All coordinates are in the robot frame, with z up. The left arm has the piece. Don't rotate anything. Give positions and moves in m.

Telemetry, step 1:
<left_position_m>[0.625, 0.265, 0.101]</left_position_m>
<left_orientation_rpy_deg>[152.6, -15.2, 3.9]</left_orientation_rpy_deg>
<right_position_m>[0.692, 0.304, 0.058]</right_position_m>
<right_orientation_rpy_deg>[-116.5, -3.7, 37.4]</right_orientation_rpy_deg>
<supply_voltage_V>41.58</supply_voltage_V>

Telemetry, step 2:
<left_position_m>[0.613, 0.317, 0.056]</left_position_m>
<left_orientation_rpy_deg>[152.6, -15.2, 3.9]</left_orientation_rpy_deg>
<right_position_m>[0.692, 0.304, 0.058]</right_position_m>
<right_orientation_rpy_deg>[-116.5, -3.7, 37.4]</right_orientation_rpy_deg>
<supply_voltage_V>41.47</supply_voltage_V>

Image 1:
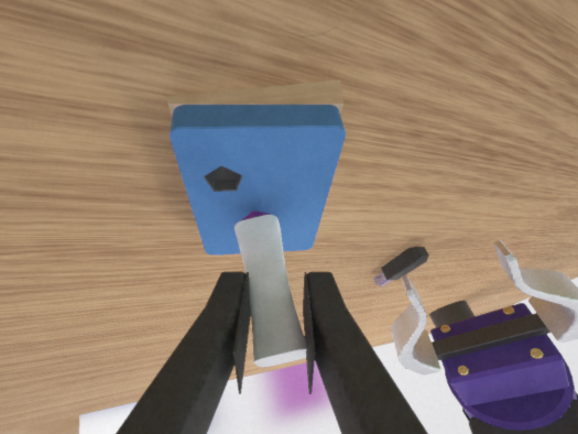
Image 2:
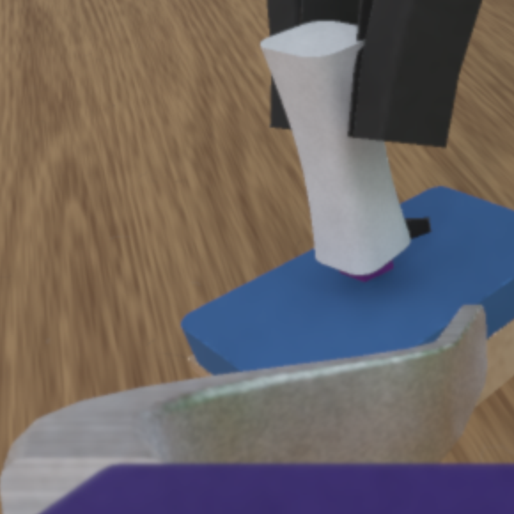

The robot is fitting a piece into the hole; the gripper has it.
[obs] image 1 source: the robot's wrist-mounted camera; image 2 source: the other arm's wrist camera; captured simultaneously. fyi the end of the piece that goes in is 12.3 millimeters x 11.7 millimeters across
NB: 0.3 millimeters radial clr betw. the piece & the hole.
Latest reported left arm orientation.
[152.6, -15.2, 3.9]

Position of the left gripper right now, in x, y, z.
[0.613, 0.317, 0.056]
